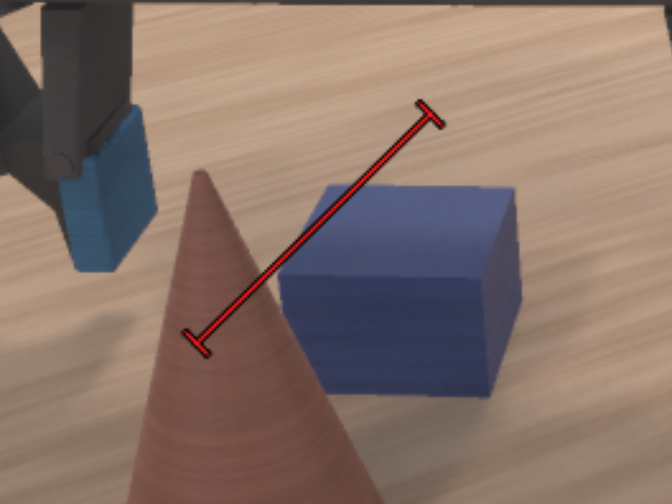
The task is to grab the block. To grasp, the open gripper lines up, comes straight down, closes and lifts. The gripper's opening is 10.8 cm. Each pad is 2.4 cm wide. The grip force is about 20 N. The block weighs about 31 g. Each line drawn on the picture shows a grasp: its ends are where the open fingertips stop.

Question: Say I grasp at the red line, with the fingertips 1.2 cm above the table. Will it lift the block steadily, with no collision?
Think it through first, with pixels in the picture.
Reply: Open fingertips: (196, 343) and (430, 114)
Way in: clear.
The fingers overlap it by 1.2 cm from their tips.
They only catch its edge, so the first finger pushes it aside.
Answer: No
